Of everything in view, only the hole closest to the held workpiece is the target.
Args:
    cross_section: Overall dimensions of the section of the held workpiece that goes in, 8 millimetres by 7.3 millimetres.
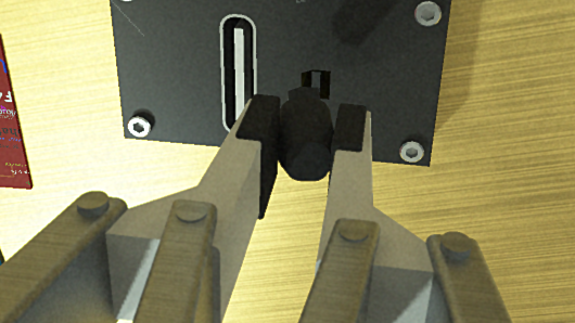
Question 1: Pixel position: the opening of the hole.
(315, 84)

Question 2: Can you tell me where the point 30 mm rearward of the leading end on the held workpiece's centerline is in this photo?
(307, 156)

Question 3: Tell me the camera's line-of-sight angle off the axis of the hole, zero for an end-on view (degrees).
27.6°

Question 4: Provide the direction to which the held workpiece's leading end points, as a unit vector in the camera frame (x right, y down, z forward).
[-0.10, -0.31, 0.94]

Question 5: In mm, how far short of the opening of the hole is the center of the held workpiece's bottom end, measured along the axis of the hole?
12.5 mm

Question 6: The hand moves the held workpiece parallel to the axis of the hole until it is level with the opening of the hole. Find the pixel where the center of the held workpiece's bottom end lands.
(309, 79)

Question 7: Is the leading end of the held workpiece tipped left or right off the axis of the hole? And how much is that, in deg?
left, 8.1°

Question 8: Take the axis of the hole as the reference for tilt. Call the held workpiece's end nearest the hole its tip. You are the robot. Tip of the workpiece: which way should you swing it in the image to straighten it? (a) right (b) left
a

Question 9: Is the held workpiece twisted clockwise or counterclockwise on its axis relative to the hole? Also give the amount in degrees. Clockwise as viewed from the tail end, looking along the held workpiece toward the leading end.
clockwise, 1.3°

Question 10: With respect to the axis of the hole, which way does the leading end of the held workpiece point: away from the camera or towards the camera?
away

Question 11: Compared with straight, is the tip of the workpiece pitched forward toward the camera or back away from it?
The tip is pitched back away from the camera.

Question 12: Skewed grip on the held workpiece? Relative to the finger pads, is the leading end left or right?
left

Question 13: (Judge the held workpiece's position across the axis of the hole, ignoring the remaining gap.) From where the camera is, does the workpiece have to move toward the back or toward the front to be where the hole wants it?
back

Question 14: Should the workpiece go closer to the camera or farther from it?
Farther

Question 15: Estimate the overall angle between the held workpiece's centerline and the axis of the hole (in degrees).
12.4°
